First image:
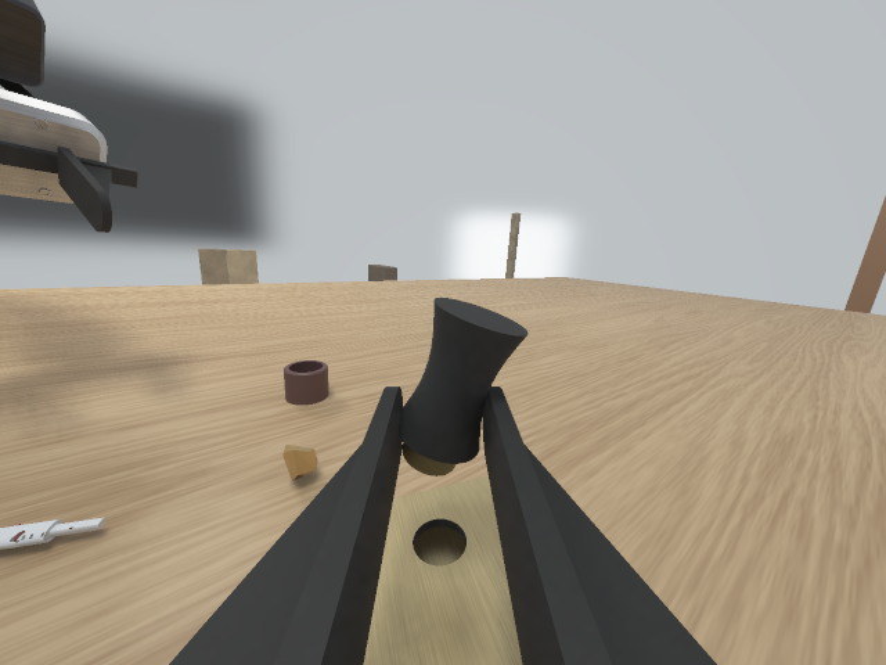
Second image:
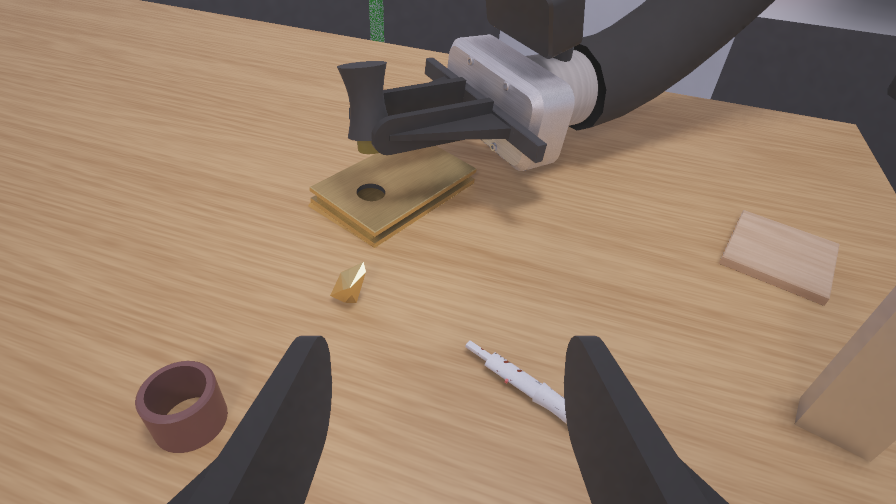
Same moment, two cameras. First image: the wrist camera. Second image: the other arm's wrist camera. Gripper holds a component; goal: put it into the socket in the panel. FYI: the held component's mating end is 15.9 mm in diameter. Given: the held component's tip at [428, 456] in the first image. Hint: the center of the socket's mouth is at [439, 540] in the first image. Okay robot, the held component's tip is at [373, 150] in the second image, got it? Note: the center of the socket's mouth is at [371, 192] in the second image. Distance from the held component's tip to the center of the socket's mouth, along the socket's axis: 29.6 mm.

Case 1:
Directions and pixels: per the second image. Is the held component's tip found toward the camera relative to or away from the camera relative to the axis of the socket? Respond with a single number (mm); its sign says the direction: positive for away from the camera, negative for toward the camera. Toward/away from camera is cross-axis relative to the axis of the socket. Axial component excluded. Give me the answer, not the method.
-2

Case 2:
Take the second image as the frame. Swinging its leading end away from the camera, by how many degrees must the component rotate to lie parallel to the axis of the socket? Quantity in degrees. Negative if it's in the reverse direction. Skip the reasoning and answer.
18

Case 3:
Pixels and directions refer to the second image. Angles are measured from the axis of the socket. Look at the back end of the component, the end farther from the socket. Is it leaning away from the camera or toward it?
Away

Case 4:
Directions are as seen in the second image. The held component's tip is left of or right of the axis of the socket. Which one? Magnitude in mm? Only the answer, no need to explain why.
right, 1 mm
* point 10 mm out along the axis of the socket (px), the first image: [438, 513]
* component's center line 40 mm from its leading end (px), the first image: [477, 325]
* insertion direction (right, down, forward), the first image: [0.02, 0.96, 0.27]
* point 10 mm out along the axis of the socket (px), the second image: [371, 177]
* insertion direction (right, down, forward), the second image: [-0.11, 0.72, 0.69]
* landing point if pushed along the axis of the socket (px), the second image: [372, 194]
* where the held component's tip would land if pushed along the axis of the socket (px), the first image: [431, 540]
